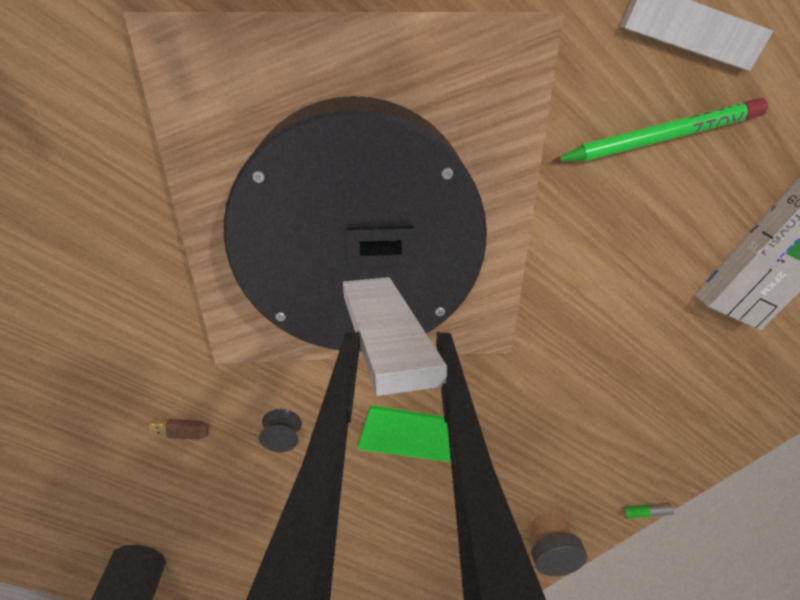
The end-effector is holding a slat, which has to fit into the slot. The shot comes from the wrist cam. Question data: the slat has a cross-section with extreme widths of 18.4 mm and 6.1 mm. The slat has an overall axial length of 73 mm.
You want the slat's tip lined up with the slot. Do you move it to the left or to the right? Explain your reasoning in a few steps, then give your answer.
Tip at (366, 286), slot at (380, 248)
Gap along the axis ≈ 40.4 mm
Pushed straight in, it lands at (366, 243)
Its miss has a component of 13.9 px to the left
Scale that way ≈ 2.14 px/mm
Offset = 13.9 / 2.14 = 6.5 mm
Answer: Right
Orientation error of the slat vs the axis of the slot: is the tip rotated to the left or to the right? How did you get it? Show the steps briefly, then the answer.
Tip at (366, 286)
50 mm back along its center line: (392, 341)
If it were straight, that would be at (366, 369)
The difference has a component of 26.9 px to the right
At about 3.34 px/mm, that's 26.9 / 3.34 = 8.1 mm
Its tail end leans asin(8.1 / 50) = 9° that way, so its tip points to the left
Answer: Left
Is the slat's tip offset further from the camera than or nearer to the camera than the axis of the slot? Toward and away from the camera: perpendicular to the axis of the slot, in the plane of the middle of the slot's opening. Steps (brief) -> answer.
Tip at (366, 286), slot at (380, 248)
Gap along the axis ≈ 40.4 mm
Pushed straight in, it lands at (366, 243)
Its miss has a component of 5.1 px nearer to the camera
Scale that way ≈ 1.95 px/mm
Offset = 5.1 / 1.95 = 2.6 mm
Answer: Nearer
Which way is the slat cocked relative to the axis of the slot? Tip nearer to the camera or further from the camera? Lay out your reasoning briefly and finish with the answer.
Tip at (366, 286)
50 mm back along its center line: (392, 341)
If it were straight, that would be at (366, 369)
The difference has a component of 23.6 px nearer to the camera
At about 2.64 px/mm, that's 23.6 / 2.64 = 8.9 mm
Its tail end leans asin(8.9 / 50) = 10° that way, so its tip points further from the camera
Answer: Further
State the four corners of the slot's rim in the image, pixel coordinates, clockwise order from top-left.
(359, 241), (401, 240), (401, 255), (359, 256)
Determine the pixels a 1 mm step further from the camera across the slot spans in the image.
1.9
